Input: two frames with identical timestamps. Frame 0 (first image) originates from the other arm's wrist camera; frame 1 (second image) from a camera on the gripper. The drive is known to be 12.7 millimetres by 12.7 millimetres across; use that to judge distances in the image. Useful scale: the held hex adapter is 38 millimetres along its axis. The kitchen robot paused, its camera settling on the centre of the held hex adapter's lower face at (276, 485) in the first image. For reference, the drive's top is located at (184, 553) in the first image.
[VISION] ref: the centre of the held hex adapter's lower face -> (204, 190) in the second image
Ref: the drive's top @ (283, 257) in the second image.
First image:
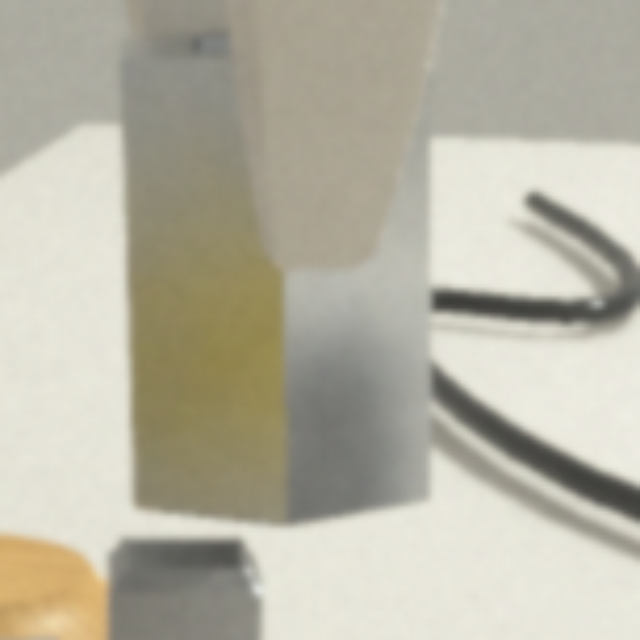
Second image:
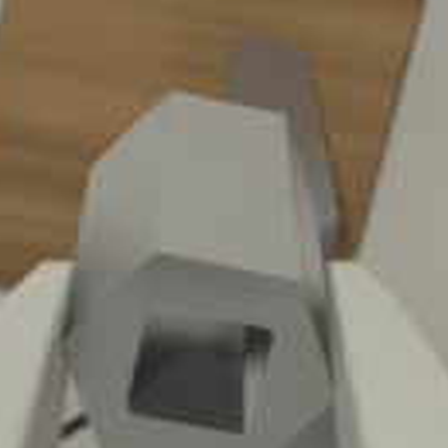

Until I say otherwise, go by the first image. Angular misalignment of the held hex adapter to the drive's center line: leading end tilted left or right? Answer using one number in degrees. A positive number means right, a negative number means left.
2
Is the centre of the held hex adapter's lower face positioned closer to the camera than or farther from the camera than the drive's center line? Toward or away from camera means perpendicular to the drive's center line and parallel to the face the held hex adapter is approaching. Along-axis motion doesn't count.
farther
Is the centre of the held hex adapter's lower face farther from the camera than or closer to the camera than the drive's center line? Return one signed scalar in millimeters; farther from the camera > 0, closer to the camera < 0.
13
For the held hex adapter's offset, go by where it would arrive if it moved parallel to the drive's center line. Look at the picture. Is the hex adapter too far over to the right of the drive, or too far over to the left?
right
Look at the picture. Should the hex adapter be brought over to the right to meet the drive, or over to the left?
left
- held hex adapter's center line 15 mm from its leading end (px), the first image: (274, 317)
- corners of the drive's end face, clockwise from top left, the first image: (120, 535), (243, 536), (251, 571), (122, 570)
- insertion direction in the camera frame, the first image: [-0.02, 0.96, 0.27]
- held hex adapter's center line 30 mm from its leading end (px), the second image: (200, 325)
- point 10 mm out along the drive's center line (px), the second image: (287, 296)
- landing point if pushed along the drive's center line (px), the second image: (204, 180)
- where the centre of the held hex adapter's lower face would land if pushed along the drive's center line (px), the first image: (275, 515)
